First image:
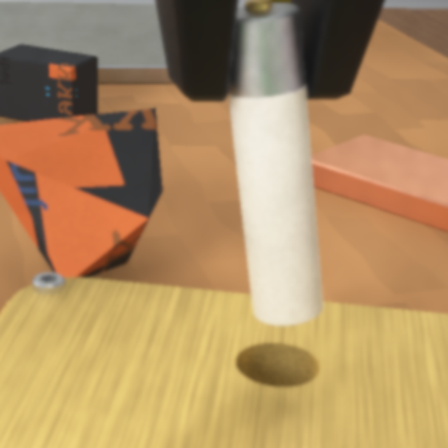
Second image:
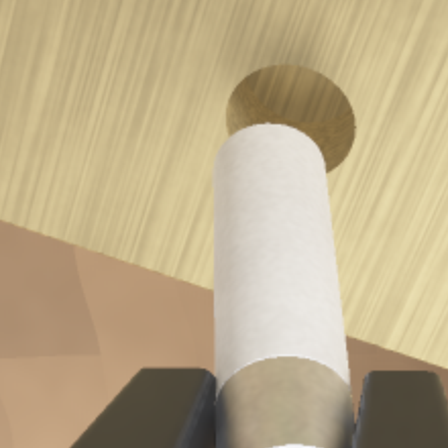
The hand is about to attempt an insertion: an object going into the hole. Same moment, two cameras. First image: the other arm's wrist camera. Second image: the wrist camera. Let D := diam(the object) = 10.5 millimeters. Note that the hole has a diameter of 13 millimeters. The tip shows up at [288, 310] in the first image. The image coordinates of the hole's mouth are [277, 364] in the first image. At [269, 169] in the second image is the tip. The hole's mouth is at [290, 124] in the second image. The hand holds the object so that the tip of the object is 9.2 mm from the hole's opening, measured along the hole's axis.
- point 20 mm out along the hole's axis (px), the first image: [289, 245]
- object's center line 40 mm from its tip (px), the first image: [262, 41]
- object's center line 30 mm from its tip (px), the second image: [282, 374]
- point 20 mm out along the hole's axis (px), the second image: [263, 228]
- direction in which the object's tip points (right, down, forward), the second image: [-0.17, -0.63, 0.76]
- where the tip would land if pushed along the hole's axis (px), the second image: [281, 124]
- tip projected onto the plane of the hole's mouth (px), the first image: [283, 363]

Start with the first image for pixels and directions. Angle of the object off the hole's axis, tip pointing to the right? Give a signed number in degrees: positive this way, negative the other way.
10

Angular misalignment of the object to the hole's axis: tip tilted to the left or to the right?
right

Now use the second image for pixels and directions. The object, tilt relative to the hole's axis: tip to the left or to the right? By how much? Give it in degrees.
left, 10°

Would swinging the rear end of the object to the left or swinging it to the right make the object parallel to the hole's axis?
left
